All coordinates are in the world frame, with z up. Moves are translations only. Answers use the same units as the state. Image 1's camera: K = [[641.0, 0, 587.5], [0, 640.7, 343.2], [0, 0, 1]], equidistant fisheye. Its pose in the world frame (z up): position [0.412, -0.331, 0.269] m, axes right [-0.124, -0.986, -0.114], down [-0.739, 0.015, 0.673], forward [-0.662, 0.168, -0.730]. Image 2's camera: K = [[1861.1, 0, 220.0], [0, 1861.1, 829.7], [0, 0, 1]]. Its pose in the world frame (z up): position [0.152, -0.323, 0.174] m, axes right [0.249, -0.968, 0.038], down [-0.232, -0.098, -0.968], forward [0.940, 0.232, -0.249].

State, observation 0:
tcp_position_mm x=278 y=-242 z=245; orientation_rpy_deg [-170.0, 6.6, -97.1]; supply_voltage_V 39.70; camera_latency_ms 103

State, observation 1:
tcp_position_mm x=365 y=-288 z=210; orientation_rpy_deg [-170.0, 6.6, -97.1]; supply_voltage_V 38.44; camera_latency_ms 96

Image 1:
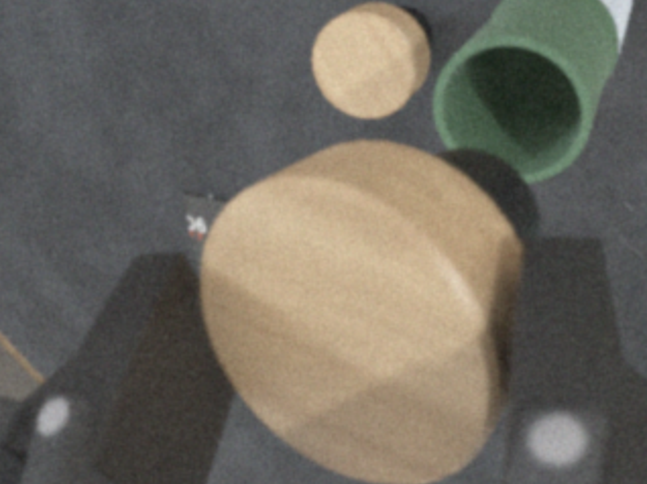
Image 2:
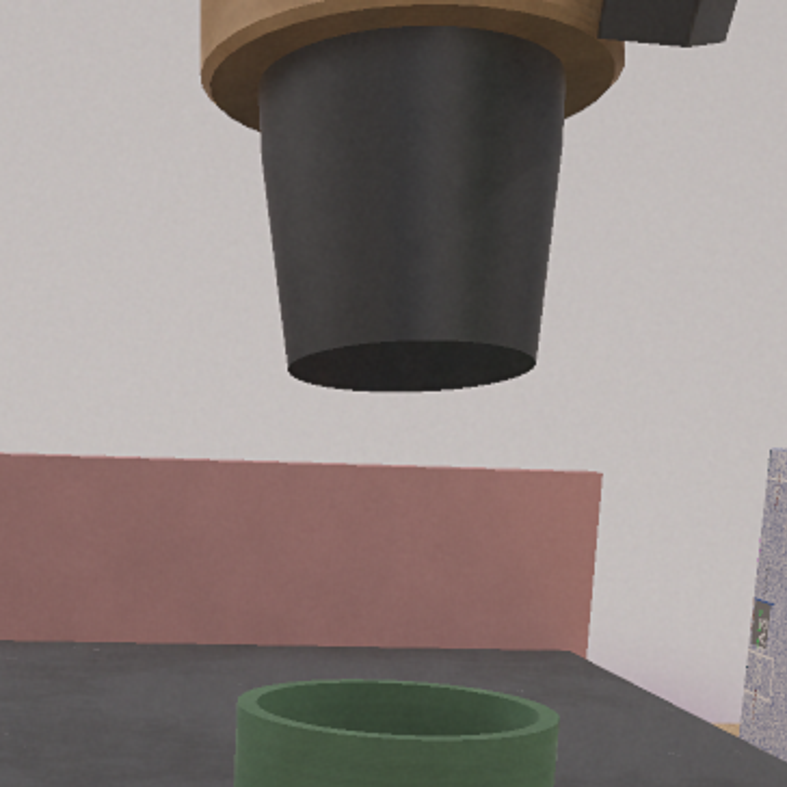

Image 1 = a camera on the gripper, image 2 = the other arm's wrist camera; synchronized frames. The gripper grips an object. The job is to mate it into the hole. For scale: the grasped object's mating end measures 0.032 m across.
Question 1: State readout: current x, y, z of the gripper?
x=365 y=-288 z=210
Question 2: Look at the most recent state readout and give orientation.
[-170.0, 6.6, -97.1]
